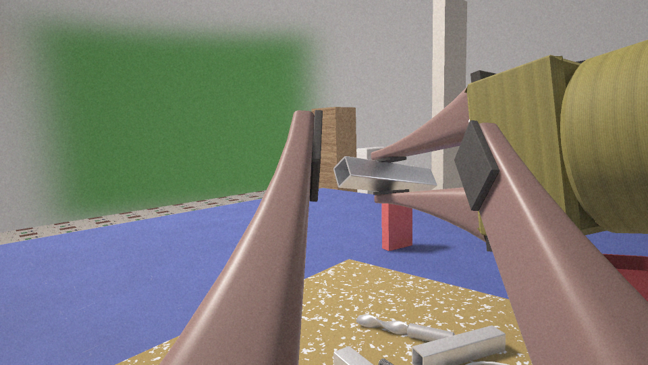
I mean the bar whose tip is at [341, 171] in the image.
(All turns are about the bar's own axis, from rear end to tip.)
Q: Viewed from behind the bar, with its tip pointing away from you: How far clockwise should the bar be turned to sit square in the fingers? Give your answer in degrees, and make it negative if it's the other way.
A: -26
